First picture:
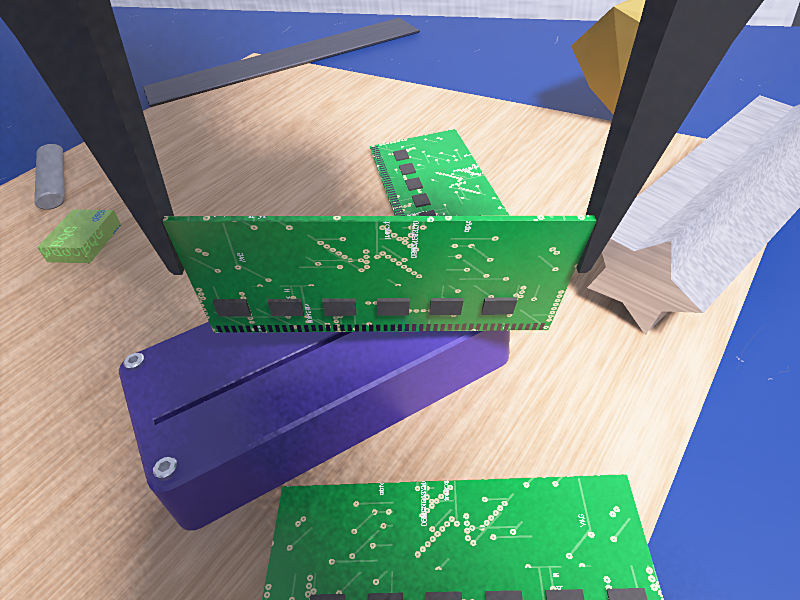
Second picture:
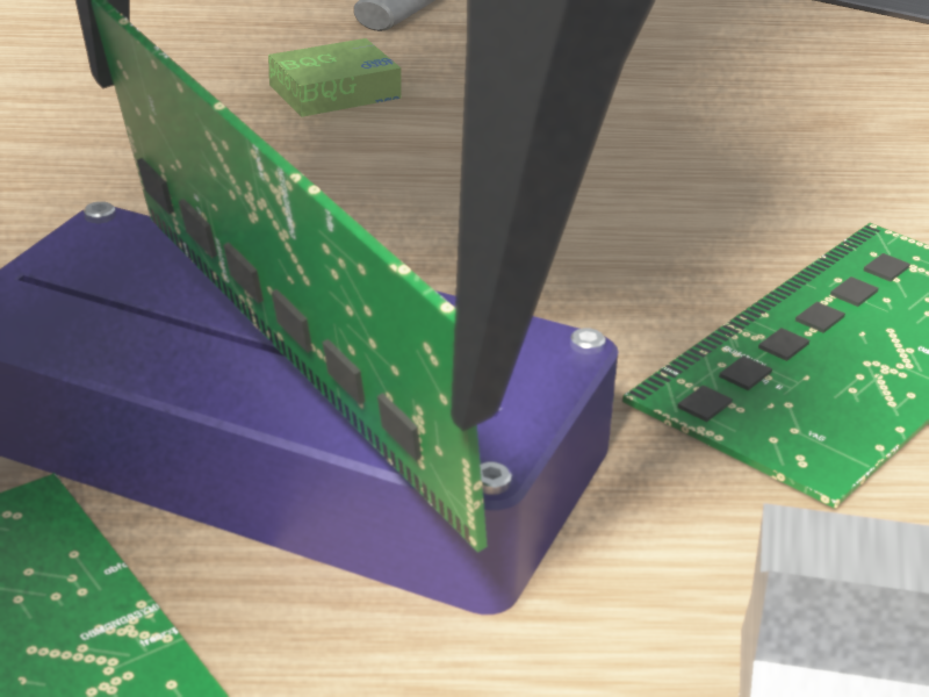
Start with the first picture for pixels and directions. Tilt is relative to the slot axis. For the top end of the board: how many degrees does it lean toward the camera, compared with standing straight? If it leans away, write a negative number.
+13°
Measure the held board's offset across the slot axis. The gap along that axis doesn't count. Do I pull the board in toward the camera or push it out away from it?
Push it out away from the camera, 8 mm.
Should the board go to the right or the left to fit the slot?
It should go to the left.
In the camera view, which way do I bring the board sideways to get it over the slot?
To the left
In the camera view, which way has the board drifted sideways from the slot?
To the right
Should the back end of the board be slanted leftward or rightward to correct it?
It should be slanted leftward.
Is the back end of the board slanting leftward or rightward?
It slants rightward.
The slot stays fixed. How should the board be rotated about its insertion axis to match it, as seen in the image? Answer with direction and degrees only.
counterclockwise 29 degrees
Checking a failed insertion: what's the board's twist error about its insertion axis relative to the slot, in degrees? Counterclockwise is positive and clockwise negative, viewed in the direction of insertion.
-29°
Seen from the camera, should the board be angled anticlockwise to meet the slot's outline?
Yes
